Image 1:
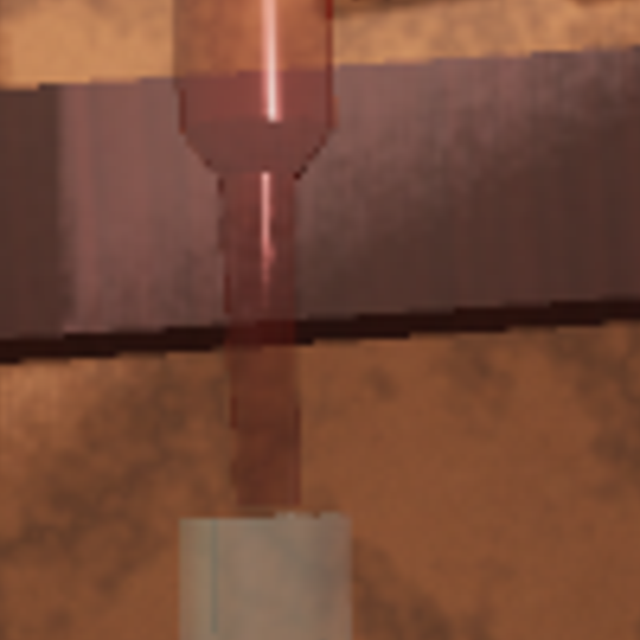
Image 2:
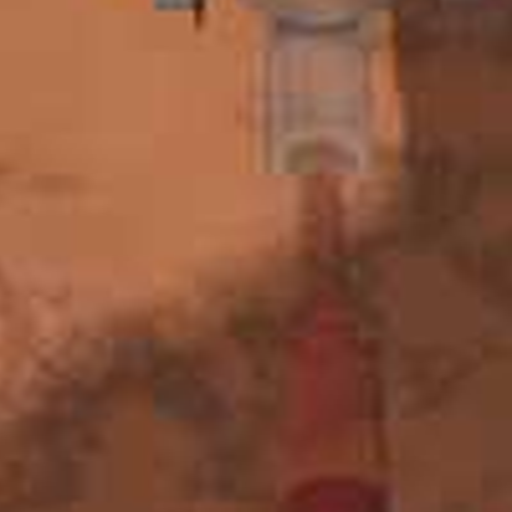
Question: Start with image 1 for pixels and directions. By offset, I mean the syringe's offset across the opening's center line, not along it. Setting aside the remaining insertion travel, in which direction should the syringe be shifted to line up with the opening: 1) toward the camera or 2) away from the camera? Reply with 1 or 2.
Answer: 1
